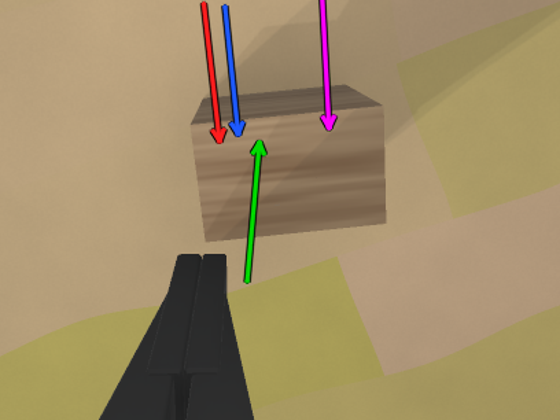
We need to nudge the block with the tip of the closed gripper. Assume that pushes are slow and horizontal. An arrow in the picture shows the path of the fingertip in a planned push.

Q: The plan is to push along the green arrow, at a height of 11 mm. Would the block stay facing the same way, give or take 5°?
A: No.
